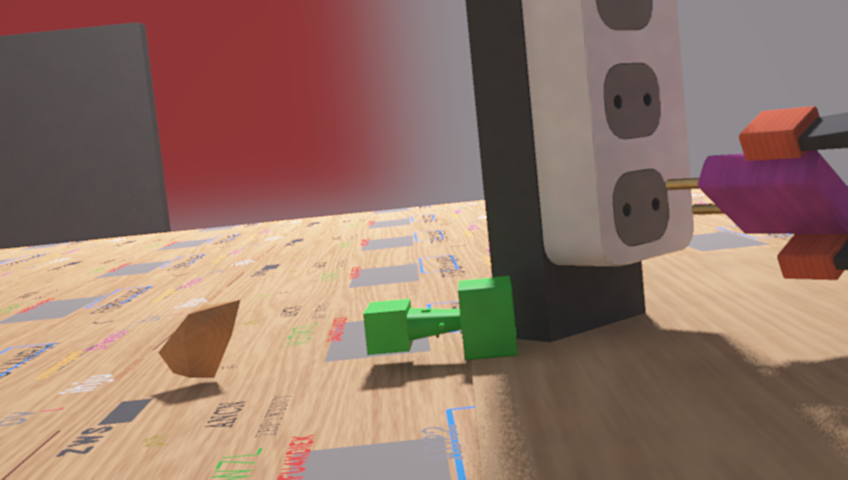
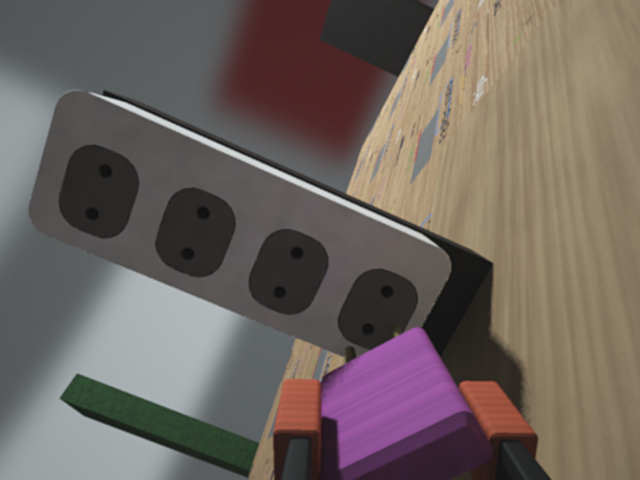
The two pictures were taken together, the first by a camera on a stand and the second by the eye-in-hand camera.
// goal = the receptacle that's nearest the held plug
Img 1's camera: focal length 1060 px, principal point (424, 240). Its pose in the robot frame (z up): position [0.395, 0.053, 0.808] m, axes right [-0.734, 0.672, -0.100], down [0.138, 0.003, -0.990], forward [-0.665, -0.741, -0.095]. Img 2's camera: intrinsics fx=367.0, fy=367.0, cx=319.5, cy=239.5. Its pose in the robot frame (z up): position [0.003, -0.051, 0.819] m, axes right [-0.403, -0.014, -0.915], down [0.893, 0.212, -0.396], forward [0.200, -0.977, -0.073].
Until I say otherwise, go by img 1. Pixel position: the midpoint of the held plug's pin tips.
(681, 197)

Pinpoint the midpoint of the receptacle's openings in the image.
(641, 207)

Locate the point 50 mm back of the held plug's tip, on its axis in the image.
(805, 193)

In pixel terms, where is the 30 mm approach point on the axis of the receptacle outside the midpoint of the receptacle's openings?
(707, 205)

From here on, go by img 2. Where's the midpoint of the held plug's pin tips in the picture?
(371, 339)

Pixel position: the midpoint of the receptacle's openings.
(377, 310)

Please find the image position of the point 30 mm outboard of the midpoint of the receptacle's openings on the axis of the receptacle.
(389, 344)

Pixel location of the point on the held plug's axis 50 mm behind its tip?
(396, 436)

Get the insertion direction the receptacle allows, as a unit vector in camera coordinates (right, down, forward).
[0.01, -0.21, 0.98]

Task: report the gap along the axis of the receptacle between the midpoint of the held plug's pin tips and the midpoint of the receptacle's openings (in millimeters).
21 mm

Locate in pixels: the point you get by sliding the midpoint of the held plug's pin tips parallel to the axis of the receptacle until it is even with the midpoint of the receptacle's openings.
(365, 315)

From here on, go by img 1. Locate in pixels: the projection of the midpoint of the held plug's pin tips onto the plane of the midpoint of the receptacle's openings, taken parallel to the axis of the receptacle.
(634, 198)

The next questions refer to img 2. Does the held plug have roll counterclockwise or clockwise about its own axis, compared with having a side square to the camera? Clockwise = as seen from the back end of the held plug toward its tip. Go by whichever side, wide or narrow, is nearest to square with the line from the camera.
counterclockwise

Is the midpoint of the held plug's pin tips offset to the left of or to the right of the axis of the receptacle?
left

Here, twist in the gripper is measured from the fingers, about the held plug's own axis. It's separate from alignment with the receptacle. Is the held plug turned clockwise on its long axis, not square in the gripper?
no

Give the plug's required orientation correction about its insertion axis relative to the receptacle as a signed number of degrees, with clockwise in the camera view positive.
-36°
